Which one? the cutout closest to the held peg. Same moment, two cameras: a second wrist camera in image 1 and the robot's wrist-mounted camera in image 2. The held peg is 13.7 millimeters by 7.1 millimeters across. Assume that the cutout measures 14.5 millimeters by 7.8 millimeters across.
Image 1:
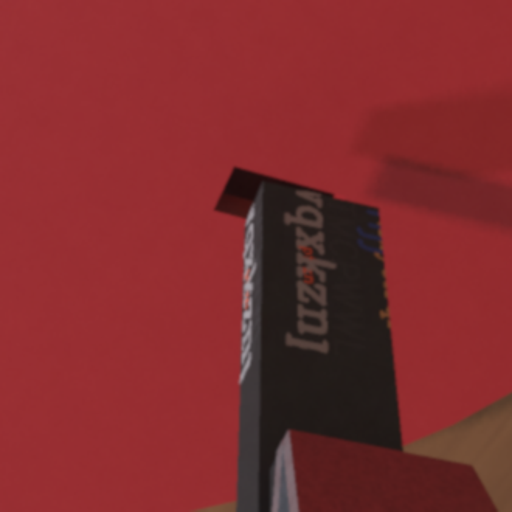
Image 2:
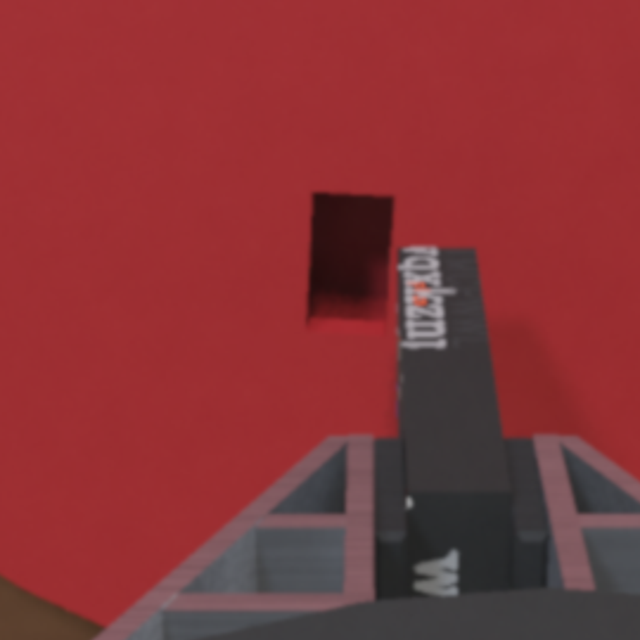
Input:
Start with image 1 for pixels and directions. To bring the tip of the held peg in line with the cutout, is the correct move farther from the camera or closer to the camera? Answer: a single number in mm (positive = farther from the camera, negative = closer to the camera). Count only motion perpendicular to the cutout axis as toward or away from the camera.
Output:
7
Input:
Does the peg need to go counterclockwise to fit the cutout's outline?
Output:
No
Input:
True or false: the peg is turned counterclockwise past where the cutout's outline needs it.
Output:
True
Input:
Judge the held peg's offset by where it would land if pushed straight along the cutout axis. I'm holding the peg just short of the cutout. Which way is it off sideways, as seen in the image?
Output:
Right.
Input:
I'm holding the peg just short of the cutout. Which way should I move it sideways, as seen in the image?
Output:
Left.
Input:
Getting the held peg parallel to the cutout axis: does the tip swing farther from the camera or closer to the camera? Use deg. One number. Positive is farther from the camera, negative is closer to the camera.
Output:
0
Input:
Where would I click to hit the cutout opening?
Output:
(279, 203)
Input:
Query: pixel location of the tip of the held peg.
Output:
(311, 216)
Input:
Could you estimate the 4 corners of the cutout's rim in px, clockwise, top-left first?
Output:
(234, 166), (345, 196), (322, 239), (213, 210)
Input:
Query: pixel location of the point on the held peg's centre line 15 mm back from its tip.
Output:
(315, 322)
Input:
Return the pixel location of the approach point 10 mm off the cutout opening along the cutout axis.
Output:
(279, 265)
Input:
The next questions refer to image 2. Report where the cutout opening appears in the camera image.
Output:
(349, 265)
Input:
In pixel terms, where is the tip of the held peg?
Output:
(435, 317)
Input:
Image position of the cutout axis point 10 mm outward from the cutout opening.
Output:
(348, 306)
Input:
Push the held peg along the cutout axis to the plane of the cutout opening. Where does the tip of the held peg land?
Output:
(432, 278)
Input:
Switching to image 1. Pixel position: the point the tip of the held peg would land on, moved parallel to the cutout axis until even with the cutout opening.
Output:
(309, 160)
